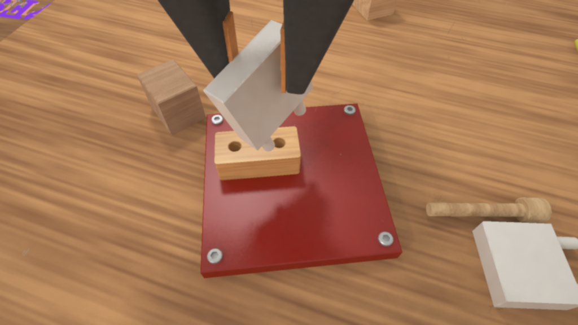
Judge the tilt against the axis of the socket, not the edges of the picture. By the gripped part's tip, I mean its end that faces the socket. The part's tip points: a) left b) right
b
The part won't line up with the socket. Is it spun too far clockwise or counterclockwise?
It's spun 41.8° too far counterclockwise.
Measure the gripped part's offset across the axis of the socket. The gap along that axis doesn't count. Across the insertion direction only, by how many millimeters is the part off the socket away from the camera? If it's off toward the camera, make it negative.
-3.7 mm
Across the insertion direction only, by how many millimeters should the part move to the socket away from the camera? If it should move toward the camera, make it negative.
+3.7 mm
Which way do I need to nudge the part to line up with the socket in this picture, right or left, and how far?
Left, 11.7 mm
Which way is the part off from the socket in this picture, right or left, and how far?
Right, 11.7 mm
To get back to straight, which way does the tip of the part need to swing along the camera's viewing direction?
Toward the camera
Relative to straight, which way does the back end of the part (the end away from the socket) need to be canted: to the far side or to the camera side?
Far side
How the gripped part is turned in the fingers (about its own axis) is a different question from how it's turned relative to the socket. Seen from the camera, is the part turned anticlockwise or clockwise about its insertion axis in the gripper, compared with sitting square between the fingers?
Clockwise
